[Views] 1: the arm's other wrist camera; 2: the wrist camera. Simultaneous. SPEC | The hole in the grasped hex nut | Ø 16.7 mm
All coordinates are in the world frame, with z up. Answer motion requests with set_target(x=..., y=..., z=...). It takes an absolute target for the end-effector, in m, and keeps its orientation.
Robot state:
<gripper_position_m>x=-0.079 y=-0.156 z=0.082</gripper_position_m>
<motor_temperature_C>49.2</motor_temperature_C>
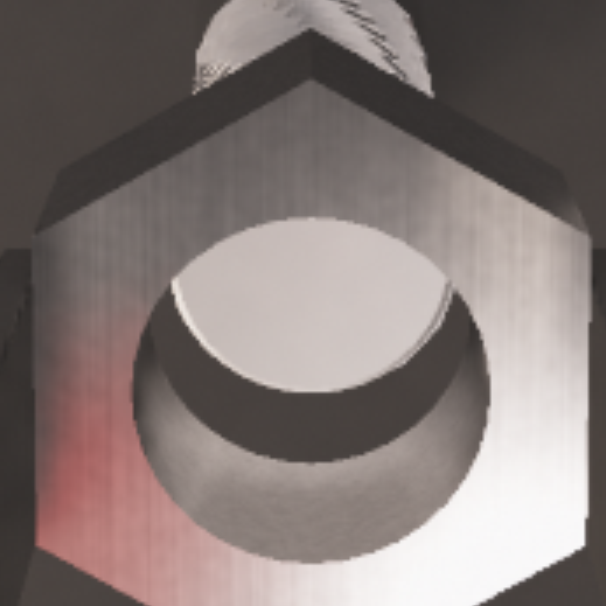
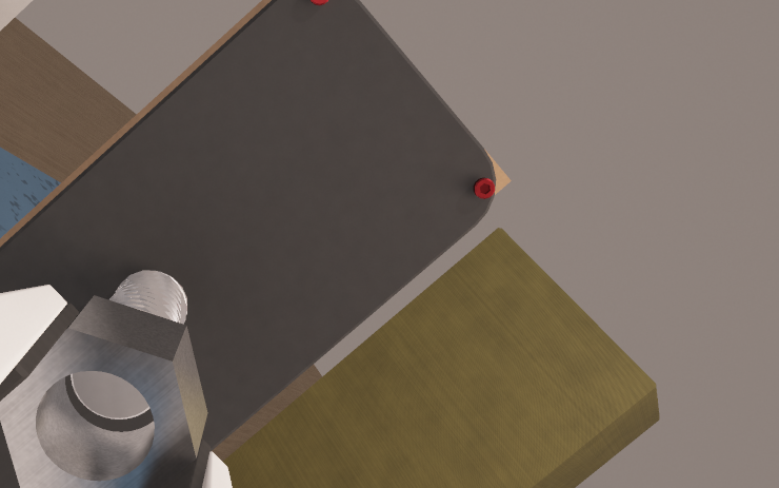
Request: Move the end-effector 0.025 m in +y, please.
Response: set_target(x=-0.079, y=-0.131, z=0.082)
